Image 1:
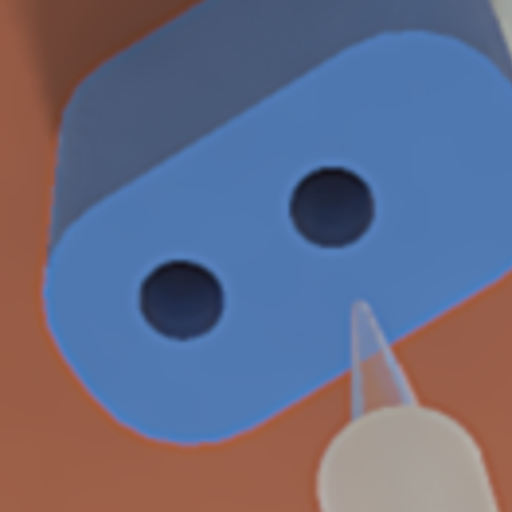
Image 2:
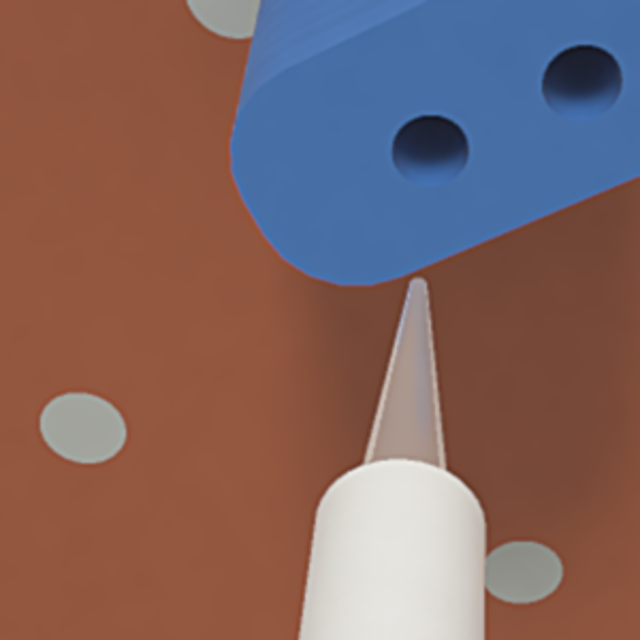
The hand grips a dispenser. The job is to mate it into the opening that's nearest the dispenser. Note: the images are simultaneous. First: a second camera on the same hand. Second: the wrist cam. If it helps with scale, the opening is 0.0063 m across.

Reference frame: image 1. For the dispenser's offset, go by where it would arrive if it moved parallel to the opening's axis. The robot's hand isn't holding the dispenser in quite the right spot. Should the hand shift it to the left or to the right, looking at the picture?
It should shift it to the left.
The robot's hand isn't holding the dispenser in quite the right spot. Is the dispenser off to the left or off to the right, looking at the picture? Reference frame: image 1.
It's off to the right.
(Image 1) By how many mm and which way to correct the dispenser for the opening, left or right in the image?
1 mm left
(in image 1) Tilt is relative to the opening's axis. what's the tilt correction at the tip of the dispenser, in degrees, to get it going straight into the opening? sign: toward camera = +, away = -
-2°
